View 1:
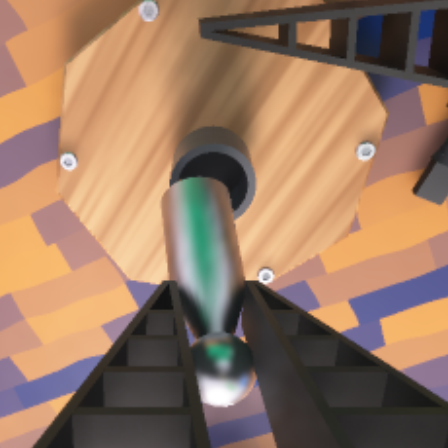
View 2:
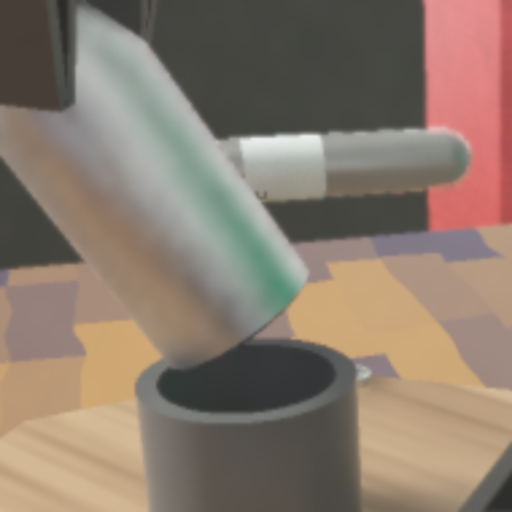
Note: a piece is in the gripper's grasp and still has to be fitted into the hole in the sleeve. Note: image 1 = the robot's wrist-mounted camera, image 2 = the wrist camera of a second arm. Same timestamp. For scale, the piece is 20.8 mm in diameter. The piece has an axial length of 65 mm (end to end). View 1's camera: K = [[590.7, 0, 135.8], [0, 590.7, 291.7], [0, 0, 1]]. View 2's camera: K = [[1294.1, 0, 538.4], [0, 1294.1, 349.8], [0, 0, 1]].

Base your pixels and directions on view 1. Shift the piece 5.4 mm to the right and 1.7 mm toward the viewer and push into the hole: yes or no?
No. Tilt the piece's back end 6 degrees to the left and 30 degrees toward the viewer, pivoting on its leading end. Then make that move, and guide it straight in.
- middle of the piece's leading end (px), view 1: (194, 199)
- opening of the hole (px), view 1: (212, 186)
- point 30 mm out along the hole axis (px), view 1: (215, 224)
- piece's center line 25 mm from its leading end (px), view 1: (204, 268)
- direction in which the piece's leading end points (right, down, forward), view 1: [-0.06, -0.86, 0.51]
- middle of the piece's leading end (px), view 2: (240, 318)
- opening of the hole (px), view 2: (247, 377)
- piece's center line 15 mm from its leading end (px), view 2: (167, 221)
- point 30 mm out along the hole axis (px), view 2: (228, 134)
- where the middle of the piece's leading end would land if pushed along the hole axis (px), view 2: (243, 360)
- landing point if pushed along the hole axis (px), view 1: (194, 192)
